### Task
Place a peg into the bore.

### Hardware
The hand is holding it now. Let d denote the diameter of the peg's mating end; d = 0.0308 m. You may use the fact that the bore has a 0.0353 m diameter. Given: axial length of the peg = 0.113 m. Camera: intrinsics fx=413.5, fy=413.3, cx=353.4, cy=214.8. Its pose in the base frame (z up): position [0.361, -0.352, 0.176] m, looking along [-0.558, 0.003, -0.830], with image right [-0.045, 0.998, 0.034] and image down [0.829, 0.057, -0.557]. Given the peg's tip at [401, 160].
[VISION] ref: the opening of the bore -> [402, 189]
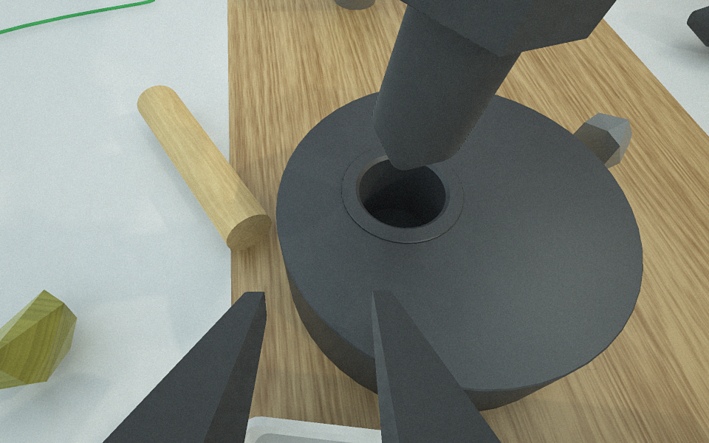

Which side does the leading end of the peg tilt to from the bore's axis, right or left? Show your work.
Leading end at [401, 160]
50 mm back along its center line: [457, 42]
If it were straight, that would be at [426, 32]
The difference has a component of 32.3 px right
At about 3.86 px/mm, that's 32.3 / 3.86 = 8.4 mm
Its top leans asin(8.4 / 50) = 10° that way, so its leading end points left
=> left

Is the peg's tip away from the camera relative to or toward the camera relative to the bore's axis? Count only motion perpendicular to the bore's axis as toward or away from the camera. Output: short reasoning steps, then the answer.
Leading end at [401, 160], bore at [402, 189]
Gap along the axis ≈ 19.1 mm
Pushed straight in, it lands at [395, 191]
Its miss has a component of 4.2 px toward the camera
Scale that way ≈ 1.96 px/mm
Offset = 4.2 / 1.96 = 2.1 mm
=> toward

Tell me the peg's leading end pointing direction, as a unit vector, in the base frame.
[-0.05, -0.16, -0.99]

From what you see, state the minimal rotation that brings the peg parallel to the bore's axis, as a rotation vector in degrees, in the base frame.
[9, -3, 0]

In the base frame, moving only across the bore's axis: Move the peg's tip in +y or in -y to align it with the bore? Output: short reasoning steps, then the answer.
Move right ≈ 2.6 mm, along [0.17, 0.98, 0.00]
Move away from the camera ≈ 2.1 mm, along [-0.98, 0.17, 0.00]
y: 2.6 × 0.98 + 2.1 × 0.17 = 2.9 mm
=> +y

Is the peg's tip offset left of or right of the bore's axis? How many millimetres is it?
left, 2.6 mm
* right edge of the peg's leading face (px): [413, 163]
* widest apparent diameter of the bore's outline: 88 px
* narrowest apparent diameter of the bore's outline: 69 px
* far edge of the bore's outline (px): [409, 157]
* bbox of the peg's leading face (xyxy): [389, 150, 413, 170]
